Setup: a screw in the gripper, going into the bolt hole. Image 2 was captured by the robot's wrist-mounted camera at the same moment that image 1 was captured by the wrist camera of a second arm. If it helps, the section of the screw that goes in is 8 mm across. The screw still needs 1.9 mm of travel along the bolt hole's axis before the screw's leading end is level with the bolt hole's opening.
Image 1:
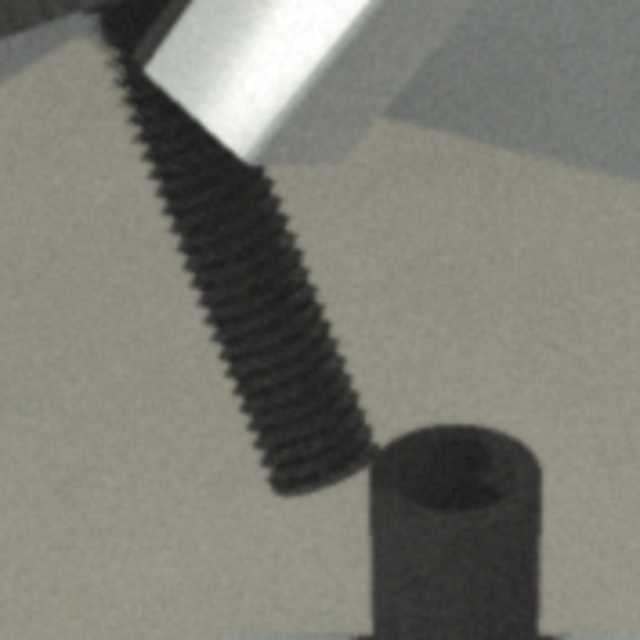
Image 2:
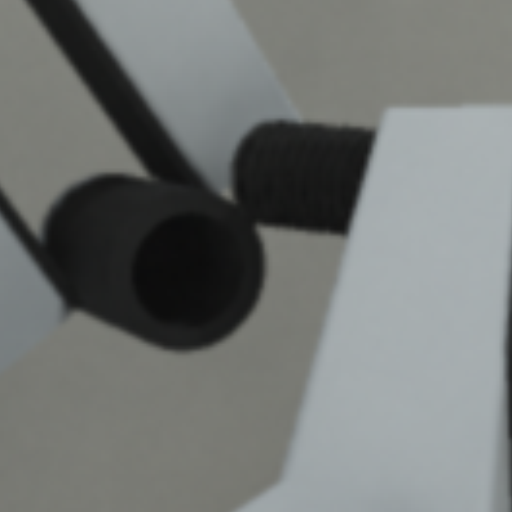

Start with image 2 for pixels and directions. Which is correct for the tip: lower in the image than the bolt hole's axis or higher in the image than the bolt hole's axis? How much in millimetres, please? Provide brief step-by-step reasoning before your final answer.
Tip at (266, 172), bolt hole at (188, 270)
Gap along the axis ≈ 1.9 mm
Pushed straight in, it lands at (259, 171)
Its miss has a component of 97.3 px up in the image
Scale that way ≈ 13.66 px/mm
Offset = 97.3 / 13.66 = 7.1 mm
Answer: 7.1 mm higher

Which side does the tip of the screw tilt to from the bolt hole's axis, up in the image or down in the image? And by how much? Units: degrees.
3° up
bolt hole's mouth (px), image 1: (455, 474)
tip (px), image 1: (327, 473)
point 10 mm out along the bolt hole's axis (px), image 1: (455, 351)
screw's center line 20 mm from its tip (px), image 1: (217, 195)
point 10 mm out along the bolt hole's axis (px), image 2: (222, 281)
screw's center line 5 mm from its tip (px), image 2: (313, 177)
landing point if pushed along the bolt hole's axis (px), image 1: (328, 496)

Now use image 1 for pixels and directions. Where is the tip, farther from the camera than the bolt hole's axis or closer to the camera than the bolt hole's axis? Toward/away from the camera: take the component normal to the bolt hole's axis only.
closer

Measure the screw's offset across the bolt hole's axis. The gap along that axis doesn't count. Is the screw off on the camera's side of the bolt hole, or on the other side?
the camera's side
